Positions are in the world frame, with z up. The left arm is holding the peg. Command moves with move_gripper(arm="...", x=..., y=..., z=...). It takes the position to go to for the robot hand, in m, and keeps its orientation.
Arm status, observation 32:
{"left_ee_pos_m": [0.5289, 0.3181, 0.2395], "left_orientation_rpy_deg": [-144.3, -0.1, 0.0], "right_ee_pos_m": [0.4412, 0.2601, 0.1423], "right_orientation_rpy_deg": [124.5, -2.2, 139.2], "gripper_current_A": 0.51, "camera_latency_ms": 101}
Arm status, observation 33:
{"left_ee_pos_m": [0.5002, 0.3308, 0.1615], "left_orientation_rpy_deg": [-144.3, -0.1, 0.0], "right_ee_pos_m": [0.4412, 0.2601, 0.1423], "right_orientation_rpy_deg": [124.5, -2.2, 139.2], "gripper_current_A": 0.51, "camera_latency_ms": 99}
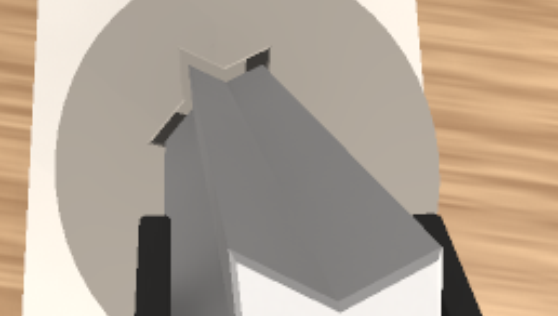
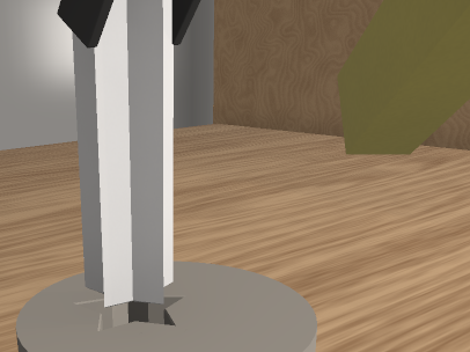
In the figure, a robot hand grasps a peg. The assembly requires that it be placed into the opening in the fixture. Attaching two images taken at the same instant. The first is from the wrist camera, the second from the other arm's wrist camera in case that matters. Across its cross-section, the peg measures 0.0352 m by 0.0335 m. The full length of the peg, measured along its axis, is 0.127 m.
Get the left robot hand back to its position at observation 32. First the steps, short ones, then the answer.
Now at [0.5002, 0.3308, 0.1615]
Move by [0.0287, -0.0127, 0.0780]
x: 0.5002 + 0.0287 = 0.5289
y: 0.3308 - 0.0127 = 0.3181
z: 0.1615 + 0.0780 = 0.2395
Answer: move_gripper(arm="left", x=0.5289, y=0.3181, z=0.2395)
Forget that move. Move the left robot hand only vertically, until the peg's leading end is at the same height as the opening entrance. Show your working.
Now at [0.5002, 0.3308, 0.1615]
Move by [0.0000, 0.0000, -0.0067]
x: 0.5002 + 0.0000 = 0.5002
y: 0.3308 + 0.0000 = 0.3308
z: 0.1615 - 0.0067 = 0.1548
Answer: move_gripper(arm="left", x=0.5002, y=0.3308, z=0.1548)
